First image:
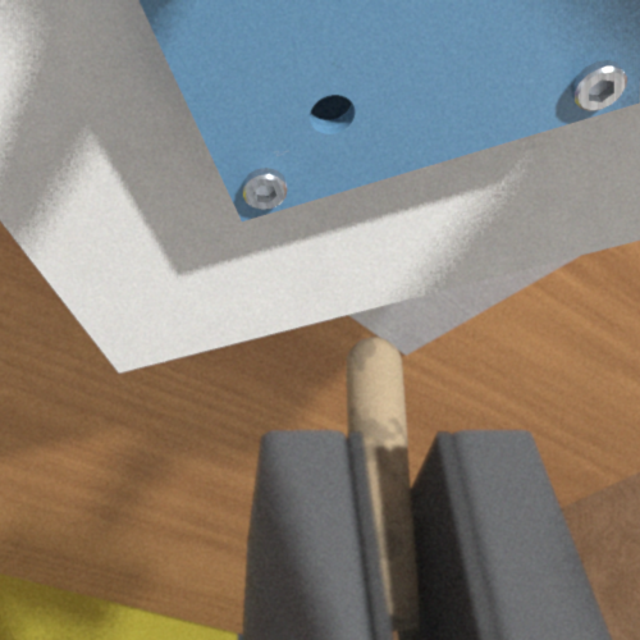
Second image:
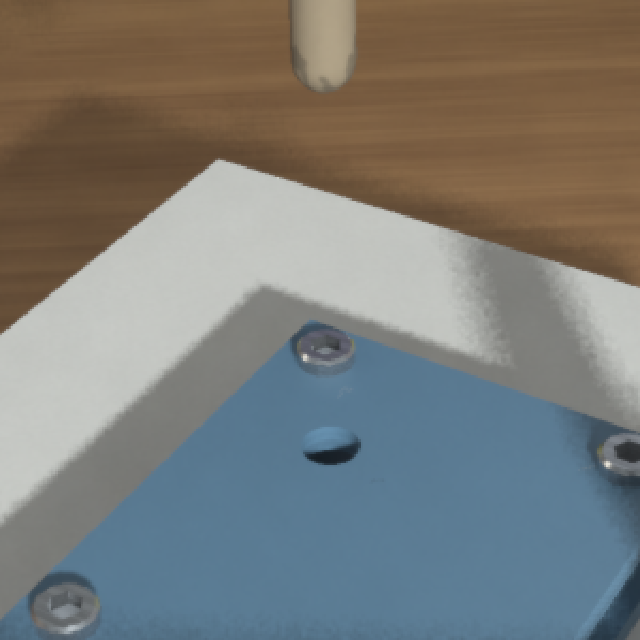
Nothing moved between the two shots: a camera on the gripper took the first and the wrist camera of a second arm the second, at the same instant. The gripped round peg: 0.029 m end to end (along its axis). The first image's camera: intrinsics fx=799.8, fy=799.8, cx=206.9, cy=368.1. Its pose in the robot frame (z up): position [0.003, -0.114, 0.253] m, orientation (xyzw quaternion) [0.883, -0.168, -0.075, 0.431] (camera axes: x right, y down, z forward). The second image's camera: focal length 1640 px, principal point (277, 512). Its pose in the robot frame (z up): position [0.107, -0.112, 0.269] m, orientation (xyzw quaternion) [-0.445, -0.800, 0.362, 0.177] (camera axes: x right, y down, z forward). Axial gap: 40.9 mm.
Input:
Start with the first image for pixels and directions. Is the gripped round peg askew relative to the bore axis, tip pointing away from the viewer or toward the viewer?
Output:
Toward
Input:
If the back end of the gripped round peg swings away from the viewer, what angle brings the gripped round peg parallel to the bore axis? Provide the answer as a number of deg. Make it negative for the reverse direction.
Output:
-5
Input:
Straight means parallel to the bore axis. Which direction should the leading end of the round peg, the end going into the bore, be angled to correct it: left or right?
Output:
left
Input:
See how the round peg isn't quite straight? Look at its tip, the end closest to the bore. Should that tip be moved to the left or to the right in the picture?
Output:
Left
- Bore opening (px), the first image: (332, 114)
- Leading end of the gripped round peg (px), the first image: (372, 342)
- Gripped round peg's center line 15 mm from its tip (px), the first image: (378, 471)
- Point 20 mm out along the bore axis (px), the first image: (350, 211)
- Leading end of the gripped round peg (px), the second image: (324, 90)
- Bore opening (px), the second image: (330, 445)
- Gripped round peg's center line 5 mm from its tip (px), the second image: (323, 33)
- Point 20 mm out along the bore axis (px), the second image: (327, 287)
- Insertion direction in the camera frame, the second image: [0.04, 0.74, 0.68]
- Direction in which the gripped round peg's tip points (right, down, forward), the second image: [0.04, 0.82, 0.57]
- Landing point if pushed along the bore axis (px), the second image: (332, 445)
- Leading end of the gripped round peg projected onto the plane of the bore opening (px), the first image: (331, 114)
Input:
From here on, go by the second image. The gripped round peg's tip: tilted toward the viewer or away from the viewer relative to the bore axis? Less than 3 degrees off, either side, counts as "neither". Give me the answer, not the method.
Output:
Toward
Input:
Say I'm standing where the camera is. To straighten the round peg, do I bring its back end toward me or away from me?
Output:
Toward
